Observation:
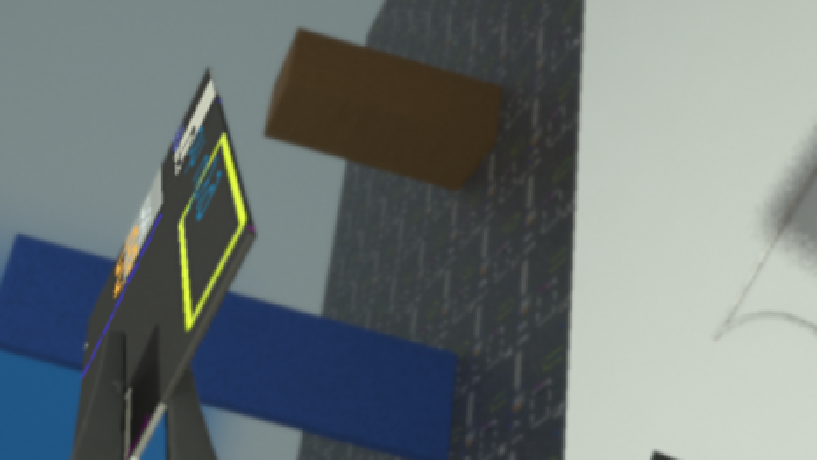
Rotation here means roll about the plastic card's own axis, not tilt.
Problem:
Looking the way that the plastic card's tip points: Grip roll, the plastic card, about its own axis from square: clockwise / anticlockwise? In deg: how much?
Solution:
23.8° clockwise
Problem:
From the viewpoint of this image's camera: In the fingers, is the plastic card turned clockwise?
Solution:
yes
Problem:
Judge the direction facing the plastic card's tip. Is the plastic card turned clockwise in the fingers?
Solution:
no
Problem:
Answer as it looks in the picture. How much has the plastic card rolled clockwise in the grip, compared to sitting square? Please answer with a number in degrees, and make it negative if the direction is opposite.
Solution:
23.8
